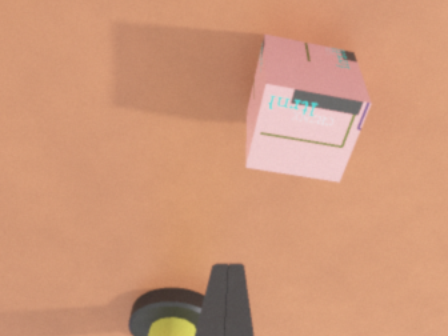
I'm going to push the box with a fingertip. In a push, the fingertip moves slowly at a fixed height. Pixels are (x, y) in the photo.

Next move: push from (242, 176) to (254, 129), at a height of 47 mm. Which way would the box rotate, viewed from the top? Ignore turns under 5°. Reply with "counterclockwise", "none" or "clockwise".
clockwise

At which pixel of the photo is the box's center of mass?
(301, 107)

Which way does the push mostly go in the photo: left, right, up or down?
up
